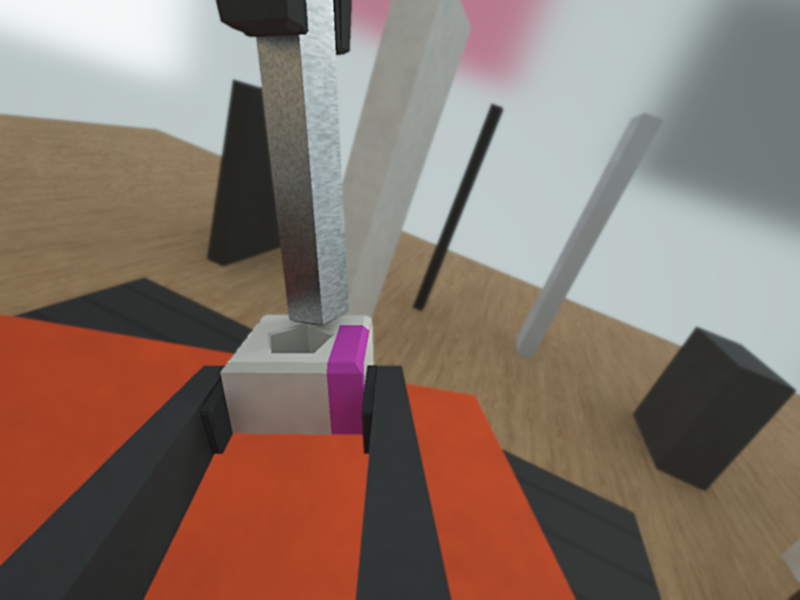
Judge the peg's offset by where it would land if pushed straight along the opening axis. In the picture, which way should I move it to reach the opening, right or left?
left
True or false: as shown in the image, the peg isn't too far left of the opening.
True
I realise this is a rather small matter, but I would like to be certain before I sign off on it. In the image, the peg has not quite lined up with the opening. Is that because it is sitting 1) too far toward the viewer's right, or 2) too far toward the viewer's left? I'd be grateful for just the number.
1
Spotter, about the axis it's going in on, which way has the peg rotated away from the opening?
Clockwise
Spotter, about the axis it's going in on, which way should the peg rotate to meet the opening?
Counterclockwise
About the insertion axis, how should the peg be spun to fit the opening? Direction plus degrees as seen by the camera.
CCW 16.3°
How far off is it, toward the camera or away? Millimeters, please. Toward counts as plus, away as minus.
-7 mm
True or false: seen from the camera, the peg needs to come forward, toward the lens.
True
